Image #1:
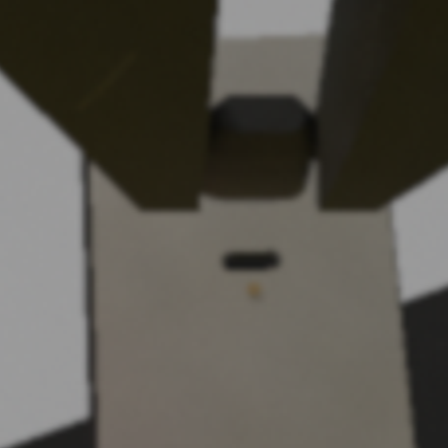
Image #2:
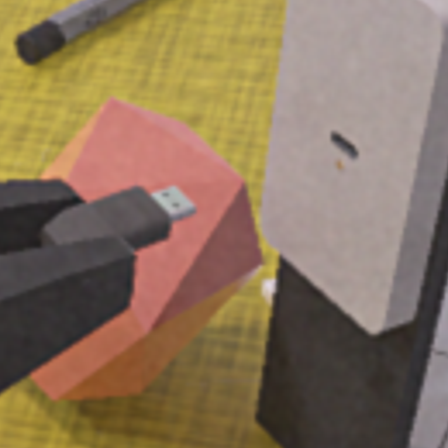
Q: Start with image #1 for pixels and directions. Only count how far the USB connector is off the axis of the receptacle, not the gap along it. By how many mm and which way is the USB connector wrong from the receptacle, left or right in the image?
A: 1.6 mm left

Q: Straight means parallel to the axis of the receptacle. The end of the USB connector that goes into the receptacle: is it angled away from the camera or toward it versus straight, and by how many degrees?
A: Away from the camera, 2°

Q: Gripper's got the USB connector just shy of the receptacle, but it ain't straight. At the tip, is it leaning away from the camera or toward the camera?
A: Away

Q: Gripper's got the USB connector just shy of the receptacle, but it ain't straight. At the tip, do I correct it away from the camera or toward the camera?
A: Toward

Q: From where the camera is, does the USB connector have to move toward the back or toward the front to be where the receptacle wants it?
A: back

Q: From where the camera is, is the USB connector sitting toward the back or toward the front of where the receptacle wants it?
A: front

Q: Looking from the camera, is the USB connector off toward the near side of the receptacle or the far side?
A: Near side
